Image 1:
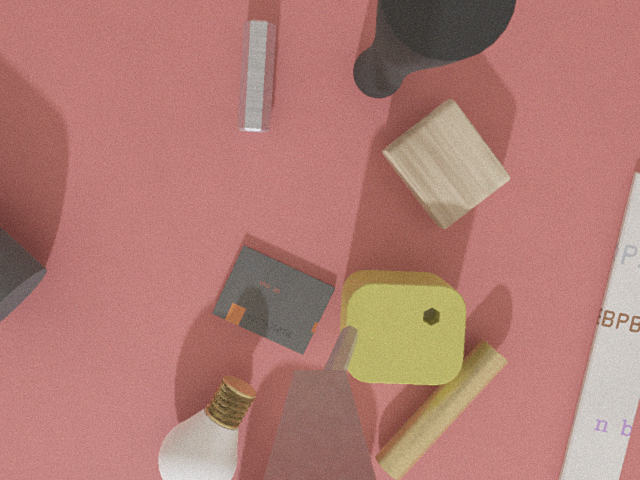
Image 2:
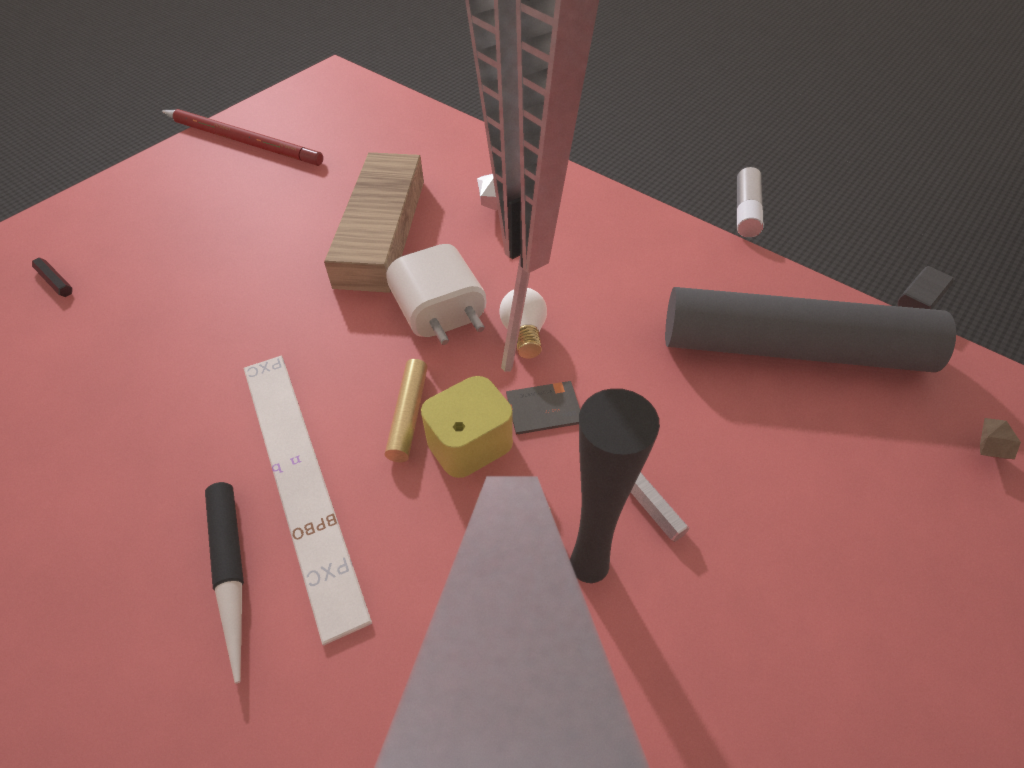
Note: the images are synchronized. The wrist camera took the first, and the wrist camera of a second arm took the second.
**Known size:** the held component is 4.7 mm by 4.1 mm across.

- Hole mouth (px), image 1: (431, 316)
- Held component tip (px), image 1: (350, 333)
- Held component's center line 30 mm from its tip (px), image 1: (336, 367)
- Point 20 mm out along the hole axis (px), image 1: (446, 333)
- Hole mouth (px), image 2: (458, 426)
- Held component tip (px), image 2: (506, 368)
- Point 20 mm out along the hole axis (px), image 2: (455, 397)
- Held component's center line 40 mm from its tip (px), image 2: (520, 291)
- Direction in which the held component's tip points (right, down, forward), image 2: [-0.13, 0.69, 0.72]
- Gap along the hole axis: 20.5 mm
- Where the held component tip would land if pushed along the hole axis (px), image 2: (507, 398)
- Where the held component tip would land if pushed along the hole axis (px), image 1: (344, 316)
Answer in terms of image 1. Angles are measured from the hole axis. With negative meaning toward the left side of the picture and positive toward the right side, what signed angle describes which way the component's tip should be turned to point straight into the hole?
-9.8°
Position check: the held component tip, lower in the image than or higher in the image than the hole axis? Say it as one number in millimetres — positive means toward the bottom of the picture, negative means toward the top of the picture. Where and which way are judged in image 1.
-0.3
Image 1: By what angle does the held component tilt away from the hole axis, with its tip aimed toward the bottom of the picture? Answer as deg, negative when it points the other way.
0.1
